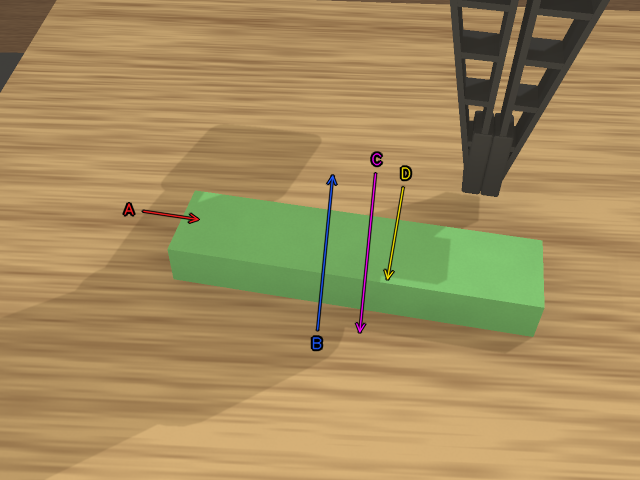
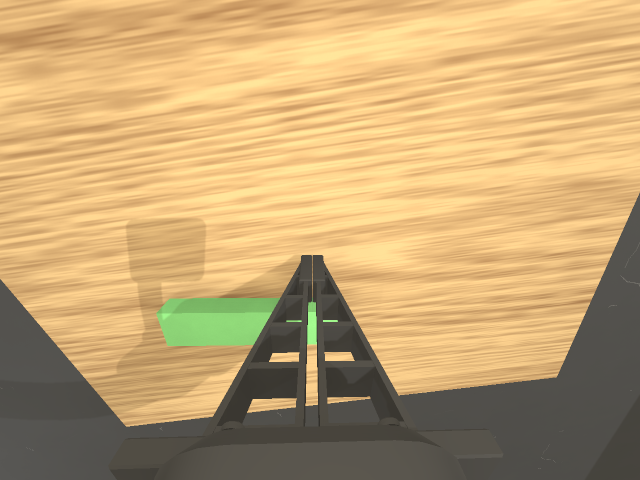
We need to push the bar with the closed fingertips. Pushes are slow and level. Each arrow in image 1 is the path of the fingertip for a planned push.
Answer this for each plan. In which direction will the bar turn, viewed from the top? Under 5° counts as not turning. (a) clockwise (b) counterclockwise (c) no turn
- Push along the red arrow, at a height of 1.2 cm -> c
